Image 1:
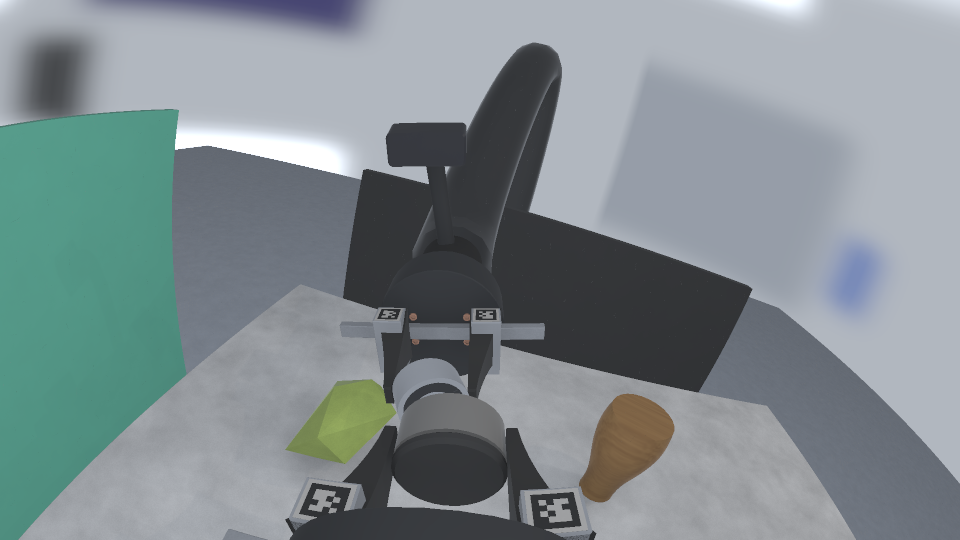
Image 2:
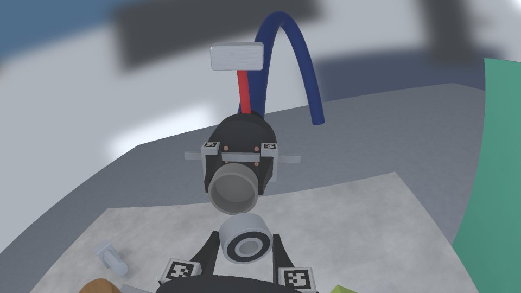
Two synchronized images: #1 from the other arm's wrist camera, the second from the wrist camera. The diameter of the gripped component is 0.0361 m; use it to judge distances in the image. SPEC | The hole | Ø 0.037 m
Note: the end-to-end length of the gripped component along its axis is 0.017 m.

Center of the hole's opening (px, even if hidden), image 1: (452, 431)
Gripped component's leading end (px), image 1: (434, 407)
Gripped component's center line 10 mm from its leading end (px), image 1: (429, 395)
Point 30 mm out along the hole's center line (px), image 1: (455, 384)
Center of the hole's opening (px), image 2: (232, 195)
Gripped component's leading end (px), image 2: (242, 231)
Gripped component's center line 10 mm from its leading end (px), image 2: (246, 240)
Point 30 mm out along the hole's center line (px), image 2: (226, 216)
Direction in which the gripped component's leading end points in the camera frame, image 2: [-0.31, -0.32, 0.89]
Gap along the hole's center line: 29 mm
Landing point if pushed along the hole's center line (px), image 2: (245, 209)
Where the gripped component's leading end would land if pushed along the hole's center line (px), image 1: (428, 452)
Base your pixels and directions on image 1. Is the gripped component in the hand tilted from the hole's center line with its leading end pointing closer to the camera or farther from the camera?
Closer
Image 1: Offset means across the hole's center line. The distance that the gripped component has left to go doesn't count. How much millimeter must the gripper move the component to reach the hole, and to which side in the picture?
9 mm to the right
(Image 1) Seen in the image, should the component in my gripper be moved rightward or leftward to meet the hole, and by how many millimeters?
Rightward, 9 mm
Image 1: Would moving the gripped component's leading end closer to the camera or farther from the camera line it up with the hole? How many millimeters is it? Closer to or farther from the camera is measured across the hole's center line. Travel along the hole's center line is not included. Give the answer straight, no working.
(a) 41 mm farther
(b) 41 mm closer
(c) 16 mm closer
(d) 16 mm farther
c
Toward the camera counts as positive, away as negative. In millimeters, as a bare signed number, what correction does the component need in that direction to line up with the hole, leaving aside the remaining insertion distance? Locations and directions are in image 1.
16
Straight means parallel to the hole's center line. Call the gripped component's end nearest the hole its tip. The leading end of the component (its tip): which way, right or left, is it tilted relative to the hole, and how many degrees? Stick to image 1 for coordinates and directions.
Right, 19°
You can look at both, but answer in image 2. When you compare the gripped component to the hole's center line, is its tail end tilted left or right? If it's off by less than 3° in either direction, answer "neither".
Right
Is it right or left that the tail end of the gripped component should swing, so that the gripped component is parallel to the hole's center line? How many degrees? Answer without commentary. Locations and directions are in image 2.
19° left
